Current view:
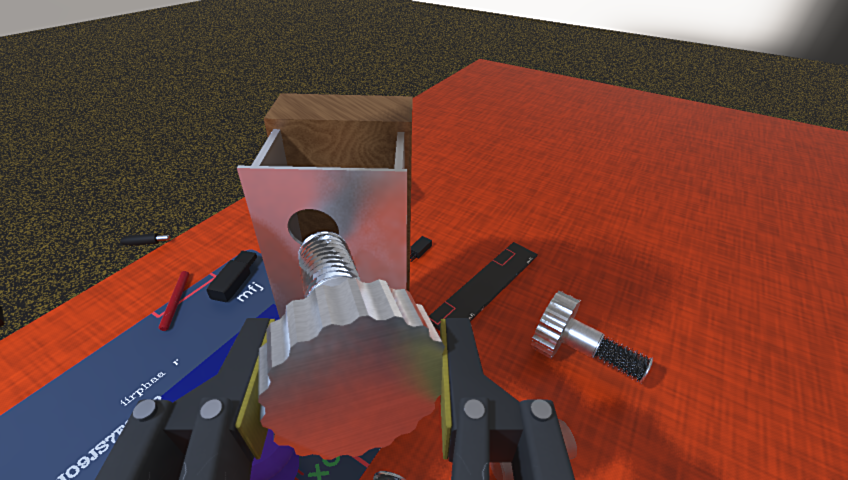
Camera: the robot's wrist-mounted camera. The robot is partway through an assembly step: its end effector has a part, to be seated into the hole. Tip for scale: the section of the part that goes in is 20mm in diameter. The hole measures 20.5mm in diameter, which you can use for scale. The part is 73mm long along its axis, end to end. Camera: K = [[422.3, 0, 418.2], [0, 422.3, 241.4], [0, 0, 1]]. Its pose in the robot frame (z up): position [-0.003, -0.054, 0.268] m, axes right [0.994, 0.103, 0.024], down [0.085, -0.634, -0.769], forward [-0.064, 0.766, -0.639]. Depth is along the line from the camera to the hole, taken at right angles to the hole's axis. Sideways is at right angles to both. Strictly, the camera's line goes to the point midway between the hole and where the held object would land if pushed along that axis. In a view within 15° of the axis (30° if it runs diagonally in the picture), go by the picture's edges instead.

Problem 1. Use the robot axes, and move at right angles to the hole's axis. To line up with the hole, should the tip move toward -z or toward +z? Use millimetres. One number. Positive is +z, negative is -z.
4.1

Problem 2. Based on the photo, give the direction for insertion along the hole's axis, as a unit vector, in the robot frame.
[-0.10, 0.99, 0.00]

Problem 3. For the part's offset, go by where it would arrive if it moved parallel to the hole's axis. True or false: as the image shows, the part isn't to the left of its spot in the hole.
True

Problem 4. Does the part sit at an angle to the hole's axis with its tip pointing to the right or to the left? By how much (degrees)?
left, 13°

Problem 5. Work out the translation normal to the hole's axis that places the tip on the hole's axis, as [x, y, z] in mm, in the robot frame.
[-5.2, -0.5, 4.1]

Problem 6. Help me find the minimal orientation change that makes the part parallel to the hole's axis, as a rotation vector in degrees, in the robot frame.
[11, 1, -18]

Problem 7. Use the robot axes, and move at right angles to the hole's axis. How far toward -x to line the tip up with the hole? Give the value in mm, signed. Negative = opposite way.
5.2

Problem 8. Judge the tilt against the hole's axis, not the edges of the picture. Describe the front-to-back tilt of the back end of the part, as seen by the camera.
Leaning toward the camera

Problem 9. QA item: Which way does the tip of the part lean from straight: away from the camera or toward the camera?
The tip leans 16° away from the camera.

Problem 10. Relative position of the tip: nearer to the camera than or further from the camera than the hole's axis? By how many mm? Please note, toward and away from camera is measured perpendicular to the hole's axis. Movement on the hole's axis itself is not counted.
further, 2.2 mm

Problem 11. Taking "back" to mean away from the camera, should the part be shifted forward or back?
forward
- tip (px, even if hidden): [323, 252]
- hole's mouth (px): [313, 229]
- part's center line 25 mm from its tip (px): [332, 287]
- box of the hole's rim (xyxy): [287, 209, 338, 248]
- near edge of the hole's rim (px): [318, 210]
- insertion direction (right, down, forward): [0.00, -0.64, 0.77]
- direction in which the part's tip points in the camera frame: [-0.31, -0.46, 0.83]
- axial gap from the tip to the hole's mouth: 9.4 mm
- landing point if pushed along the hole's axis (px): [327, 237]
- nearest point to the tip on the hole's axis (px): [308, 244]
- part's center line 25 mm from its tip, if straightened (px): [311, 300]
